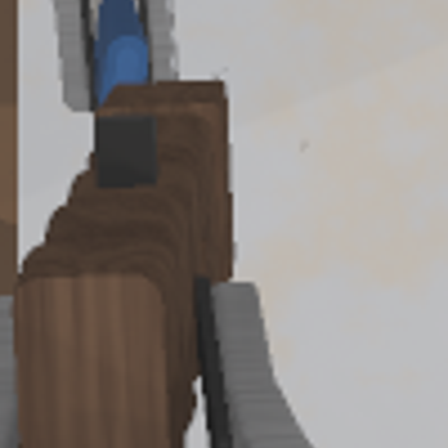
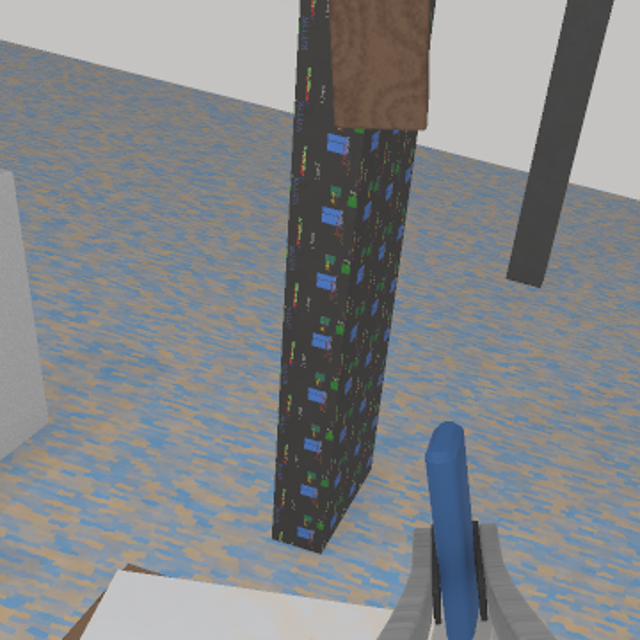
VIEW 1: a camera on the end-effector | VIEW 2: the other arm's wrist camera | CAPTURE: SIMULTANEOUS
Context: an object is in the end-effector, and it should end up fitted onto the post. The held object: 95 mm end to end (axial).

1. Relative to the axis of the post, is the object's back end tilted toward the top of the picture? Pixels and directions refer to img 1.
yes
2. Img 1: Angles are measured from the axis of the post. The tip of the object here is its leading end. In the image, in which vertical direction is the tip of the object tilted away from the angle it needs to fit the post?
Down
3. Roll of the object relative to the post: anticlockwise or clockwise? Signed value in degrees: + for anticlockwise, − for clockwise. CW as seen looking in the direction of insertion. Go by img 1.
10
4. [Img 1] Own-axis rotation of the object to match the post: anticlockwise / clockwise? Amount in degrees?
clockwise, 10°
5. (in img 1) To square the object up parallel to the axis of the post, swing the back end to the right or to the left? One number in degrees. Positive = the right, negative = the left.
7
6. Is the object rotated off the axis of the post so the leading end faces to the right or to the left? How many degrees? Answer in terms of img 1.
right, 7°
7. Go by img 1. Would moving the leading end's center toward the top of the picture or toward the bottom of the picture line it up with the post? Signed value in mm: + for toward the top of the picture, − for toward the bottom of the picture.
-1.3
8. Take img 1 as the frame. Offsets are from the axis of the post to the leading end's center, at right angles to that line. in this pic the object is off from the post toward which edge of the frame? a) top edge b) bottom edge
a
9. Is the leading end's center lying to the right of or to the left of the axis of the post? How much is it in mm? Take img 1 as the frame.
right, 3.8 mm
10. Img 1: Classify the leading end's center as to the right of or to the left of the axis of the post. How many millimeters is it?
right, 3.8 mm
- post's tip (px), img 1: (124, 87)
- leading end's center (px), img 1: (173, 174)
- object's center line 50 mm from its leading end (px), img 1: (140, 266)
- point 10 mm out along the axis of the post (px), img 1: (126, 100)
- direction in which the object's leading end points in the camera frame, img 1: [0.04, -0.11, 0.99]
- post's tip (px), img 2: (444, 436)
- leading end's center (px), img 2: (385, 112)
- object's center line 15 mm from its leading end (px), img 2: (383, 7)
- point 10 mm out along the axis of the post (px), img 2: (439, 392)
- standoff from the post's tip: 61.8 mm
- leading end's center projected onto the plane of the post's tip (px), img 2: (424, 440)
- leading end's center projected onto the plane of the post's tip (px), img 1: (149, 78)
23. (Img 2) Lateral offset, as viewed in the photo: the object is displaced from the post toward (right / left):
Left
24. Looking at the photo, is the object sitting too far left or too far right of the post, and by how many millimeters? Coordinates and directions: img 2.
Too far left, 3.9 mm
